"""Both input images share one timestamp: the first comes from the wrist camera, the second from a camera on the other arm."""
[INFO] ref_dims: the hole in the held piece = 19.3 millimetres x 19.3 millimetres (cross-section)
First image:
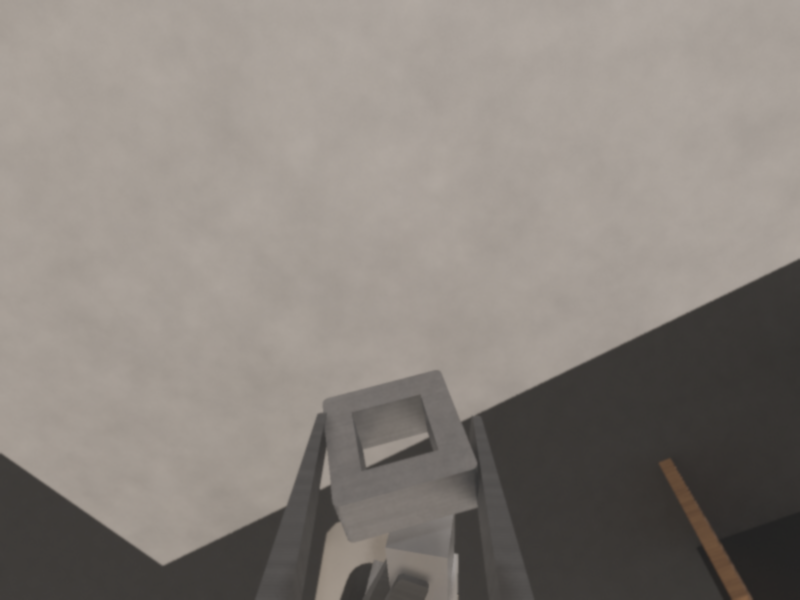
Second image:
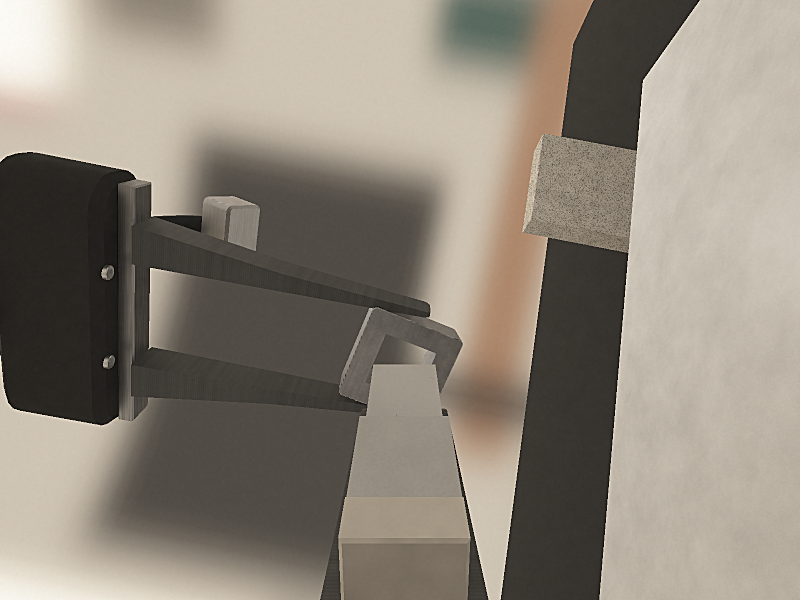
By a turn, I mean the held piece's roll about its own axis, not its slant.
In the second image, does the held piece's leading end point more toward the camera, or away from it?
toward
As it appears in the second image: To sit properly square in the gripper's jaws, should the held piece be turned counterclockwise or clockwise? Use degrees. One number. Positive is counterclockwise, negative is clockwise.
12.5
